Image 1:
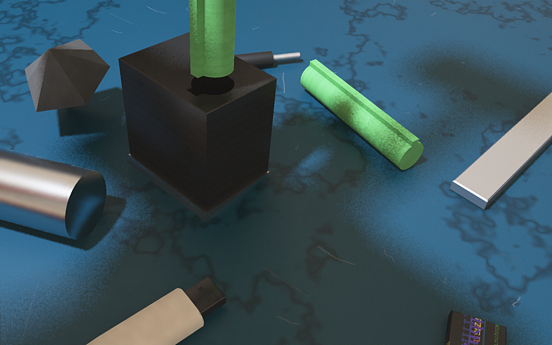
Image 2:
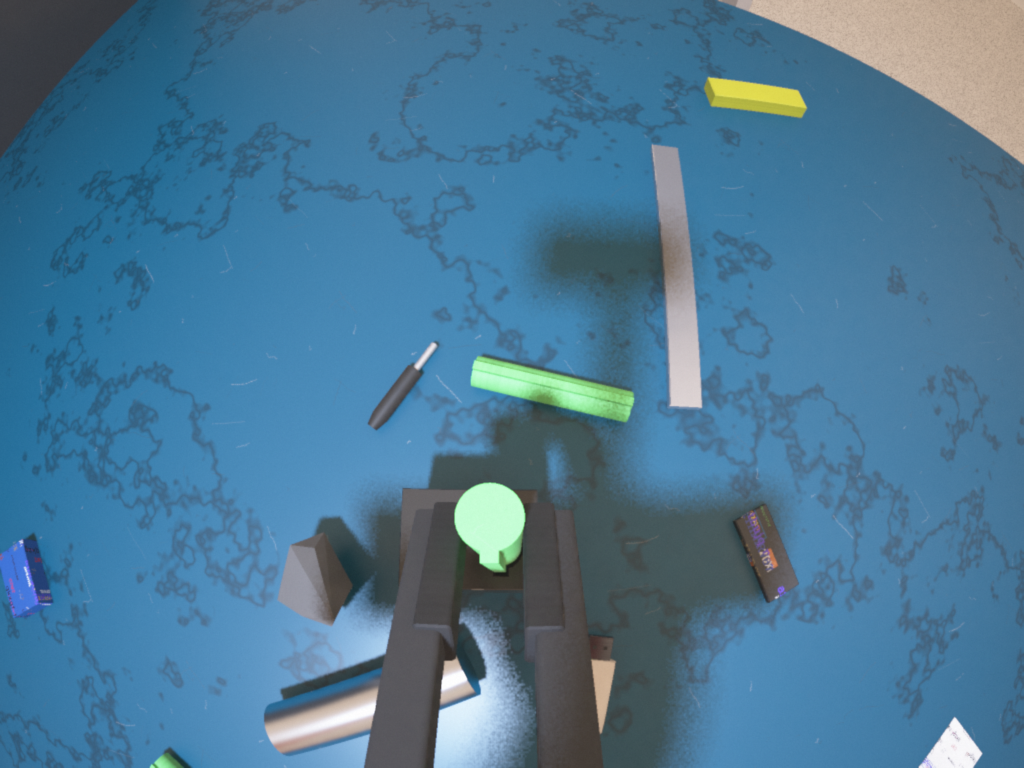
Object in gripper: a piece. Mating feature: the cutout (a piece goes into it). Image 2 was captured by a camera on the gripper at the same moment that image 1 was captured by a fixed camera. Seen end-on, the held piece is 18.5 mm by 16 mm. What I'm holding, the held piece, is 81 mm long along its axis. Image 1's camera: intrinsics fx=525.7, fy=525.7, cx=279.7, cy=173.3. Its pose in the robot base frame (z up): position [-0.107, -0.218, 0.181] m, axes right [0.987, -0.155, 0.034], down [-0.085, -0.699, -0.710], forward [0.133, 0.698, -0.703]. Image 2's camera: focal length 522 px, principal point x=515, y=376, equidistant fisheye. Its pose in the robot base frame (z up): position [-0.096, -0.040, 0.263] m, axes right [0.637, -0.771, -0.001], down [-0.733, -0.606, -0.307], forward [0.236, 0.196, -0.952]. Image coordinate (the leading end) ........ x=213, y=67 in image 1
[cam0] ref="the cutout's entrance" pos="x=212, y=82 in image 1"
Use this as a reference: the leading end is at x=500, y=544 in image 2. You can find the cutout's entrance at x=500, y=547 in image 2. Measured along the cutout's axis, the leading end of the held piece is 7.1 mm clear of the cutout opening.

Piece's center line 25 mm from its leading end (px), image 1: x=214, y=7
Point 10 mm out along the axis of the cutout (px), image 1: x=212, y=61
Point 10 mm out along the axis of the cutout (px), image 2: x=499, y=545
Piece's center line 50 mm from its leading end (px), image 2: x=495, y=531
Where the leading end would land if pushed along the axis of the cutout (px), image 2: x=500, y=546
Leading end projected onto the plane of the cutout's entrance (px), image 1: x=213, y=82
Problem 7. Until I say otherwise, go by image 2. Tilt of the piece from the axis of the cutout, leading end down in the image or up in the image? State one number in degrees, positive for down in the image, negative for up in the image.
0
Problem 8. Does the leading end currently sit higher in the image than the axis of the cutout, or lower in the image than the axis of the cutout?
Higher
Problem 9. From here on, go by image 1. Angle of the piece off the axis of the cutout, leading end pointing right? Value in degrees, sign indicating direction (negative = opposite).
0
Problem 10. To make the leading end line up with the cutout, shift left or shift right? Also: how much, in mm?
Left, 1 mm
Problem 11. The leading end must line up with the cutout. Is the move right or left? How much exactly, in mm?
Left, 1 mm
